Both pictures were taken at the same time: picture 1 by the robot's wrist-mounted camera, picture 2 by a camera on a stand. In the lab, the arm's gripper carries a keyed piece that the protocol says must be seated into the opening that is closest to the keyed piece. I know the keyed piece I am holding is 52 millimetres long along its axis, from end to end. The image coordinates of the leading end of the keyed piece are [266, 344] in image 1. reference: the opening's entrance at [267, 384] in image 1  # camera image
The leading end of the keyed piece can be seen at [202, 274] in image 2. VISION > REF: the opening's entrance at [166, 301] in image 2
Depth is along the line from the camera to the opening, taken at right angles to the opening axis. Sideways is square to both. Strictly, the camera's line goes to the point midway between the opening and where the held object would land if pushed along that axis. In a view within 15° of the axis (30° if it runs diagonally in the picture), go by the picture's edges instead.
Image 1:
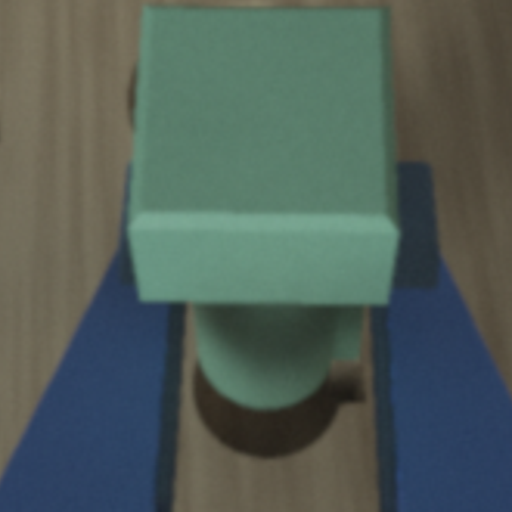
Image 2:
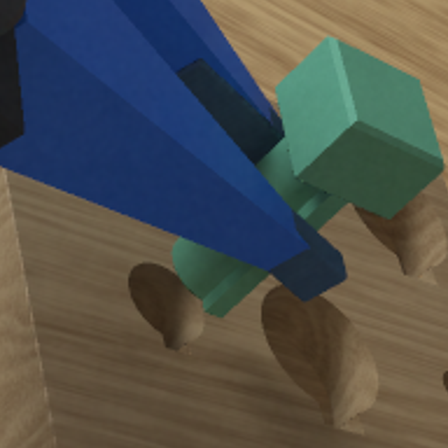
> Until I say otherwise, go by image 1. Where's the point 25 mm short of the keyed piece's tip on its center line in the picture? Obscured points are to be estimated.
[265, 247]
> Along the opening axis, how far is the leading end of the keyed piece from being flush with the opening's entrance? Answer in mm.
9.2 mm
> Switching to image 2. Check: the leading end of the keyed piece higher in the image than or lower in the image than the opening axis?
lower
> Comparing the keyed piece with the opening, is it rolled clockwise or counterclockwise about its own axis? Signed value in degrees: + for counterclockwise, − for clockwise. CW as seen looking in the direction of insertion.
-5
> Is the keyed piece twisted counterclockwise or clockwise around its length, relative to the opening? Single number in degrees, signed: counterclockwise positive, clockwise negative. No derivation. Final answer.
-5
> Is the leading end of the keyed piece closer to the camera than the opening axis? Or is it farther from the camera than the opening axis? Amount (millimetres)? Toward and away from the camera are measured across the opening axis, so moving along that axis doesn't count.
0.9 mm farther
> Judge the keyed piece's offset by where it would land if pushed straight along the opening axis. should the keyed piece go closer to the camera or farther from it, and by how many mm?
closer to the camera, 0.9 mm
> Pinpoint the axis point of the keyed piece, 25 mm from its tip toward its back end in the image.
[289, 192]
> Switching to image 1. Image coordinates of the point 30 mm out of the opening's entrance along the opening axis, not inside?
[266, 276]
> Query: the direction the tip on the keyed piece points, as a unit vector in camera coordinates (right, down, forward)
[0.02, 0.54, 0.84]
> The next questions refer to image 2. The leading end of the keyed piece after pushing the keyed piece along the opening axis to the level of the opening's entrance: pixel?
[171, 303]
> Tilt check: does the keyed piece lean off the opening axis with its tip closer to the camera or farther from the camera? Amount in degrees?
0°
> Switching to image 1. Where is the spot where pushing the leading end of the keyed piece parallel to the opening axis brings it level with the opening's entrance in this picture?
[266, 374]
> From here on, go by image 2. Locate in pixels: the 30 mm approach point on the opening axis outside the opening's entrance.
[269, 205]
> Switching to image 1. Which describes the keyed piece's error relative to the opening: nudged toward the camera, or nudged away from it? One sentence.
It's nudged away from the camera.
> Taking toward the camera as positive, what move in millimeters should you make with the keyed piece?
1.2 mm
